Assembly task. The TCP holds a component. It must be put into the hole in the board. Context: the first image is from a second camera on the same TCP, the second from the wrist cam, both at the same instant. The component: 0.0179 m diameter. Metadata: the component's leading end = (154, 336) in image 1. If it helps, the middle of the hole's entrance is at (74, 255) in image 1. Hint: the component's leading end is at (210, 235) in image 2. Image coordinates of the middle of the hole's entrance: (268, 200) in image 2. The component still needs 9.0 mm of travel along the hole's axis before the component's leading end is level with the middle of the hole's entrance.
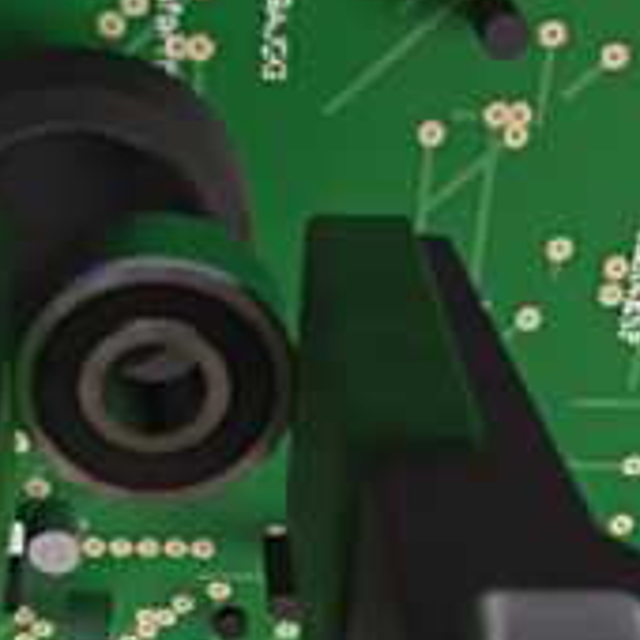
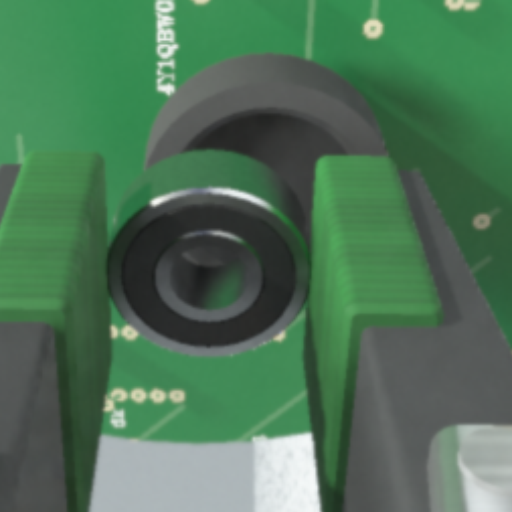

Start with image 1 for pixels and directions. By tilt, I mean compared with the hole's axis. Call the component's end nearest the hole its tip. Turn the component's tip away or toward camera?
toward
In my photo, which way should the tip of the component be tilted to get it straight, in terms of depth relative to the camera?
Toward the camera
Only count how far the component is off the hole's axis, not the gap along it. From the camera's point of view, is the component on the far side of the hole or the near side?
The far side
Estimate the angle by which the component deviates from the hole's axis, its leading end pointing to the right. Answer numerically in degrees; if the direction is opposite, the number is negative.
0
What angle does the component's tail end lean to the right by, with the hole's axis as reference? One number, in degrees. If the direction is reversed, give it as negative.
0
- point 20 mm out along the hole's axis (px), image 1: (54, 414)
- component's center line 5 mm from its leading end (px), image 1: (154, 374)
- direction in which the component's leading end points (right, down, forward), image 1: [-0.02, -0.46, 0.89]
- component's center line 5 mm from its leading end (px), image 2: (209, 266)
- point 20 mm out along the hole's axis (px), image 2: (277, 316)
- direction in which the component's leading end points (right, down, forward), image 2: [-0.01, -0.53, 0.85]
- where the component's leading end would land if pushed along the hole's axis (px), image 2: (210, 189)
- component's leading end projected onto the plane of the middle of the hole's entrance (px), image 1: (155, 271)
